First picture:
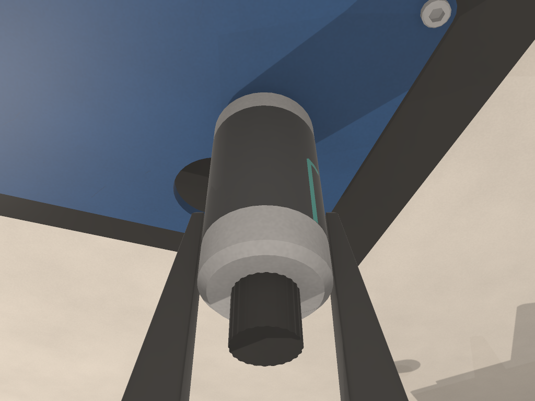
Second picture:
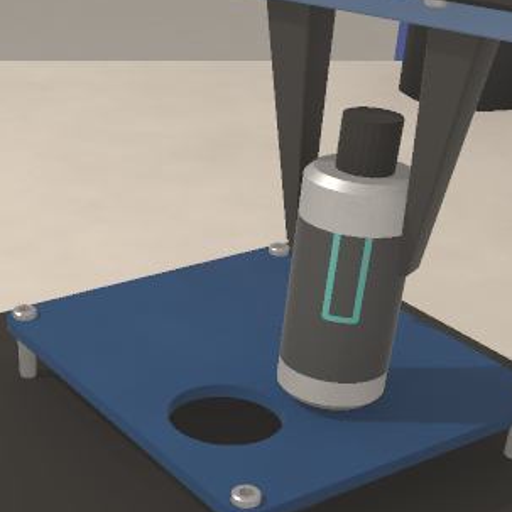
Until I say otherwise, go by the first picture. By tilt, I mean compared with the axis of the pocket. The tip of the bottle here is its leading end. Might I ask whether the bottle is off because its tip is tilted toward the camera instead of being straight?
No

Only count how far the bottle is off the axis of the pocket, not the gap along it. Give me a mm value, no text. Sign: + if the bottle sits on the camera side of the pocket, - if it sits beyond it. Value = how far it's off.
27.0

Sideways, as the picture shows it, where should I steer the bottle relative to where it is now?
Further left
